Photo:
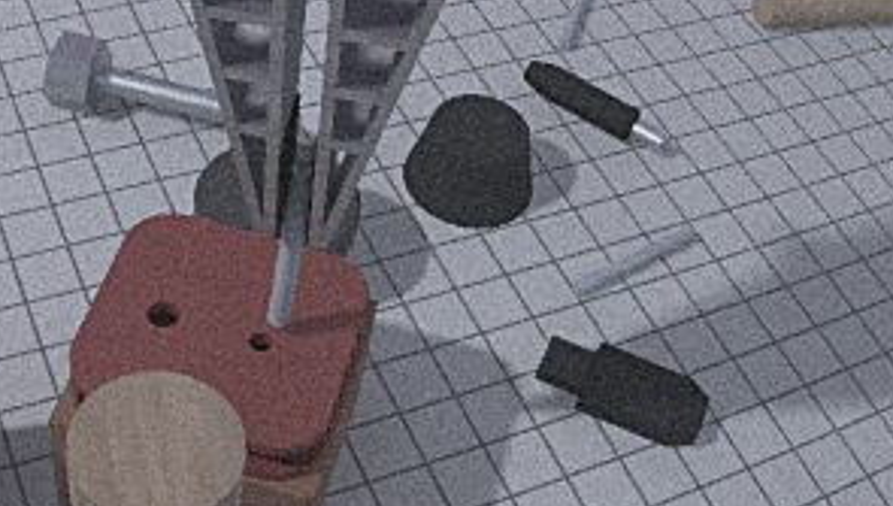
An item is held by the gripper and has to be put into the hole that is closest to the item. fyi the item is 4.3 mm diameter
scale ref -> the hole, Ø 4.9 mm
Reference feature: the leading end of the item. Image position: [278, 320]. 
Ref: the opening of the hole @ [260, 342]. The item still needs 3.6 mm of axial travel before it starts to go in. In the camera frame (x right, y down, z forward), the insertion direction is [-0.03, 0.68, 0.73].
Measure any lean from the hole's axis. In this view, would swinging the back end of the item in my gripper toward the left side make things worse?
No
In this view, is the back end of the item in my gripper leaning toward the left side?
No
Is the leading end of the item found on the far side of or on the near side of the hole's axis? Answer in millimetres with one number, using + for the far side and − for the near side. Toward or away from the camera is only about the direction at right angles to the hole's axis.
+3.2
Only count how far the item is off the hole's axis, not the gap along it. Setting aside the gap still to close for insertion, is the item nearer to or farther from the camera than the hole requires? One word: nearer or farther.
farther
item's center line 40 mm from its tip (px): [302, 181]
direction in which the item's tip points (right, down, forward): [-0.06, 0.69, 0.72]
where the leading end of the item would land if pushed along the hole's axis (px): [277, 331]
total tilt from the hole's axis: 2°
